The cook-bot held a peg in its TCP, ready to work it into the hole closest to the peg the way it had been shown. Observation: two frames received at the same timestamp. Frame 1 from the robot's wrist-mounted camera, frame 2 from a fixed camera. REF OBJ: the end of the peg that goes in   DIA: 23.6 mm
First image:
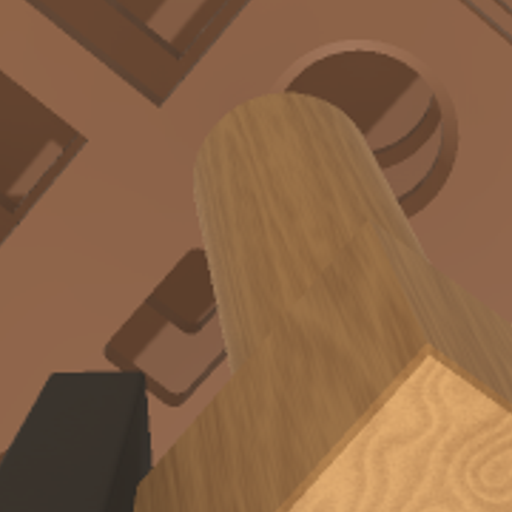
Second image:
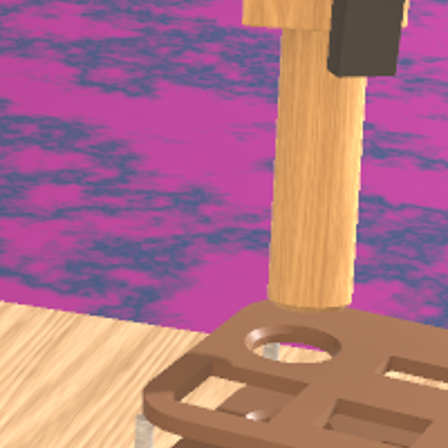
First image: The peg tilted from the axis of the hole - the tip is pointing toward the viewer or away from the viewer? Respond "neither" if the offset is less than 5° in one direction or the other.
neither
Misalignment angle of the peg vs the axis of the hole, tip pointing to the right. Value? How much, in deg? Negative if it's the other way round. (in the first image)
-10
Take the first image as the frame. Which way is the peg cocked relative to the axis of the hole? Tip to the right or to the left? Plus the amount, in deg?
Left, 10°
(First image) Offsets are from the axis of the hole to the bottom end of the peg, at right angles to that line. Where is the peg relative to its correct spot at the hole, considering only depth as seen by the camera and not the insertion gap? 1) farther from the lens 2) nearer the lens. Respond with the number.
1
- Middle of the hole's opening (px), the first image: [357, 137]
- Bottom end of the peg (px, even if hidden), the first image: [281, 174]
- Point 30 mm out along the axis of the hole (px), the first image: [358, 208]
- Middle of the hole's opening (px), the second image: [293, 343]
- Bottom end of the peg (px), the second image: [309, 305]
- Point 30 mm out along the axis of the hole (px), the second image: [301, 246]
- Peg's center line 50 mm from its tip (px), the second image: [319, 127]
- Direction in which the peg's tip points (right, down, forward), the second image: [-0.04, 0.97, 0.25]
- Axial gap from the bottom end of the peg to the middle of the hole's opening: 15.9 mm
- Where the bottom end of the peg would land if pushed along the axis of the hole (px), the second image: [304, 357]
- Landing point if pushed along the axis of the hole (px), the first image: [286, 138]
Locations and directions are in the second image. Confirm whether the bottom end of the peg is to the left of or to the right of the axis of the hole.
Right
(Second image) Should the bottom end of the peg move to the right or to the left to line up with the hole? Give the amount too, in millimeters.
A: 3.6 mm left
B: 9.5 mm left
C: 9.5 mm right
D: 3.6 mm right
A
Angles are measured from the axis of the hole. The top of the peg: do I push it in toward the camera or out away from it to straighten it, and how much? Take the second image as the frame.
In toward the camera, 10 degrees
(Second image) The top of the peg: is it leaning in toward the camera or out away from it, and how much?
Out away from the camera, 10 degrees
